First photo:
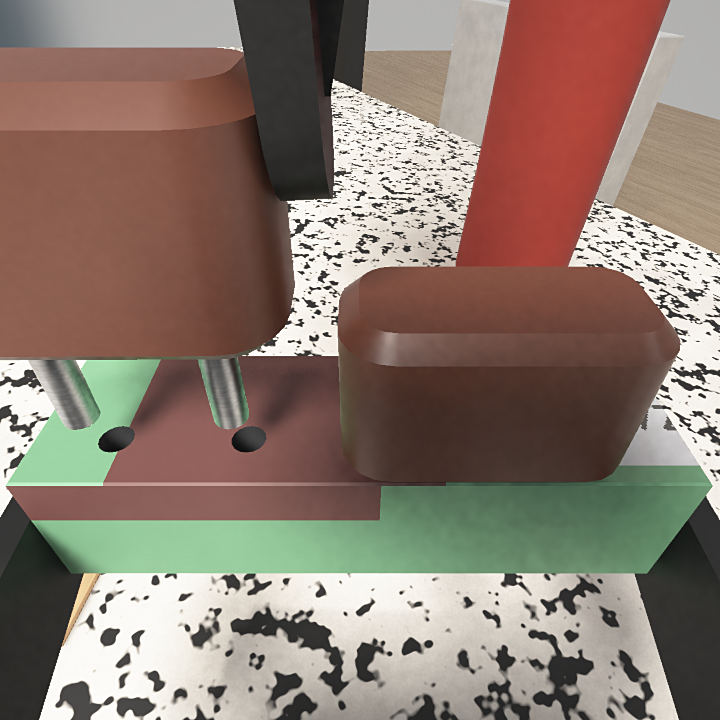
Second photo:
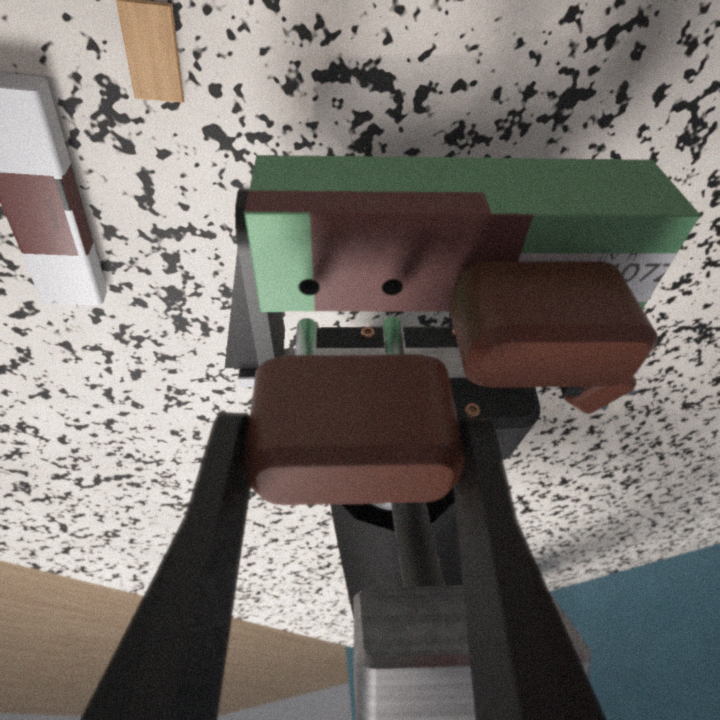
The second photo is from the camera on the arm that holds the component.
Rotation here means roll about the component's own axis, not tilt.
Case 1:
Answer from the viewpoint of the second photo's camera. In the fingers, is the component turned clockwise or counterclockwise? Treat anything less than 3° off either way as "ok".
ok

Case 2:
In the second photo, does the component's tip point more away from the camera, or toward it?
away
